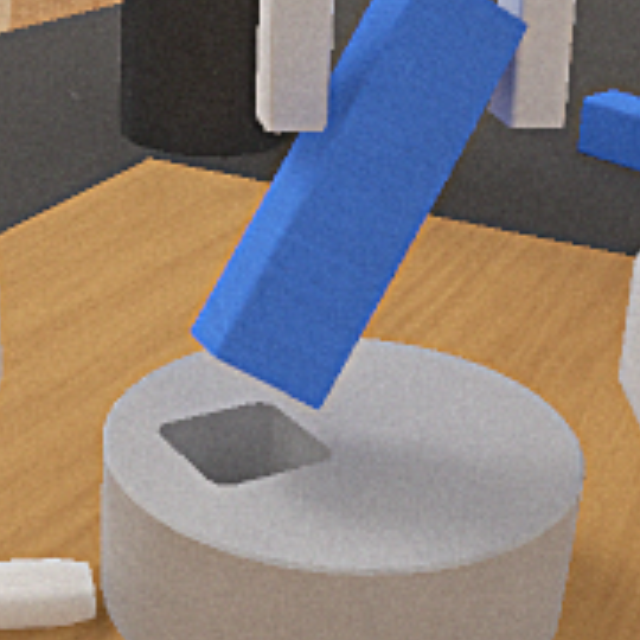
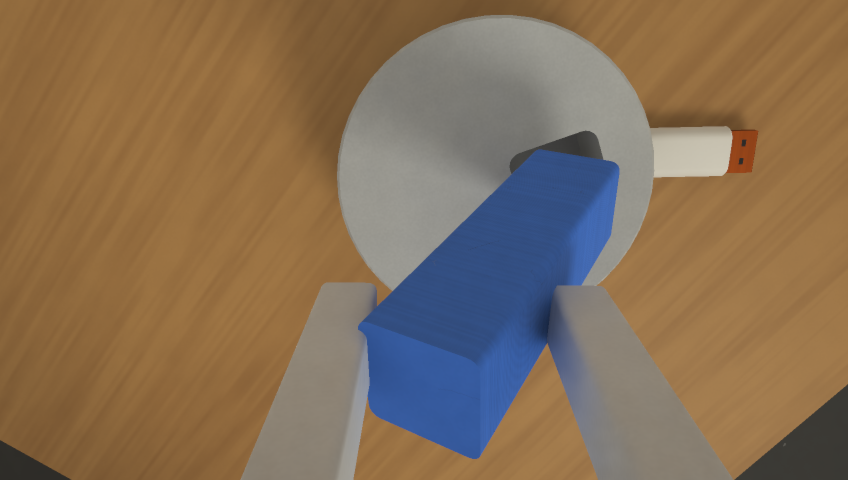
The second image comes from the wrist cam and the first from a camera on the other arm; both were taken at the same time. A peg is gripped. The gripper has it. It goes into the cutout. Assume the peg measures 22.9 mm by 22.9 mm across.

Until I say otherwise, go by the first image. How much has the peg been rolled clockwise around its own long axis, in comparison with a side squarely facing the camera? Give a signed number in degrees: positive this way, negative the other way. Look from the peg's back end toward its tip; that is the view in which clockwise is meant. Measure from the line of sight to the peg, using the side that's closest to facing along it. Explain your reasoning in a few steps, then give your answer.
Across its tip, its midline runs from [200, 342] to [305, 396]
Square to the camera, that would run from [198, 339] to [307, 400]
So it's rolled about 19° counterclockwise
So: -19

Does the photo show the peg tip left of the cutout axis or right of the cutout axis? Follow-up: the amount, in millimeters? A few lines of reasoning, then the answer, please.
Tip at [253, 370], cutout at [244, 441]
Gap along the axis ≈ 15.6 mm
Pushed straight in, it lands at [249, 444]
Its miss has a component of 5.3 px right
Scale that way ≈ 5.31 px/mm
Offset = 5.3 / 5.31 = 1.0 mm
So: 1.0 mm right

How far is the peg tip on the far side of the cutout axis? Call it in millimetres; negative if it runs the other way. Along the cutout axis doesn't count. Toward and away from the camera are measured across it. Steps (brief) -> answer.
The first image: tip at [253, 370], cutout at [244, 441]
The second image: tip at [571, 195], cutout at [562, 184]
Let g be the gap along the axis, d the offset away from the first image's camera, and s the offset to the right in the first image
s ≈ 1.0 mm
In the first image it looks 13.3 mm out along the axis: 0.87 g + 0.49 d = 13.3
In the second image it looks 0.0 mm across the axis (right is positive): -0.82 d - 0.57 s = 0.0
Solving: g = 15.7 mm, d = -0.7 mm
So: -0.7

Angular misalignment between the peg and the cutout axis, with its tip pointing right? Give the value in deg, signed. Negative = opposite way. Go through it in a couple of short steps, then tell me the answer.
Tip at [253, 370]
50 mm back along its center line: [384, 132]
If it were straight, that would be at [266, 108]
The difference has a component of 123.3 px right
At about 5.61 px/mm, that's 123.3 / 5.61 = 22.0 mm
Its back end leans asin(22.0 / 50) = 26° that way, so its tip points left
So: -26

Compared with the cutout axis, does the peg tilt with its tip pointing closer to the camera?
Yes

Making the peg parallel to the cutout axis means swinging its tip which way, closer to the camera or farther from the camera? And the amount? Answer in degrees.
20 degrees farther

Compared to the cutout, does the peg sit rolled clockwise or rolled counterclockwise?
Clockwise

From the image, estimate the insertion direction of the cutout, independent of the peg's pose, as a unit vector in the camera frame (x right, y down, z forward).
[-0.04, 0.95, 0.29]

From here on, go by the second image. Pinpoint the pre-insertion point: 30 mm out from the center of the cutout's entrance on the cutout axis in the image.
[588, 213]

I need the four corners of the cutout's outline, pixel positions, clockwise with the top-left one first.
[506, 157], [594, 126], [617, 210], [531, 238]

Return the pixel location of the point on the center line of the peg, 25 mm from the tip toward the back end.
[537, 239]

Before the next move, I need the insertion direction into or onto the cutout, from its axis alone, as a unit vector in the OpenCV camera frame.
[0.01, -0.33, 0.94]

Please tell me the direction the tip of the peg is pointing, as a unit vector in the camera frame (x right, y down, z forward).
[0.51, -0.47, 0.72]

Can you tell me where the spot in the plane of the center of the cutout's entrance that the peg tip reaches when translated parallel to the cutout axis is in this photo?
[559, 181]

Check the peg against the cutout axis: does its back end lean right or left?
Left

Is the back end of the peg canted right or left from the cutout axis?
Left

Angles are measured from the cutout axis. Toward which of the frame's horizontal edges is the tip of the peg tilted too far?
Toward the top edge
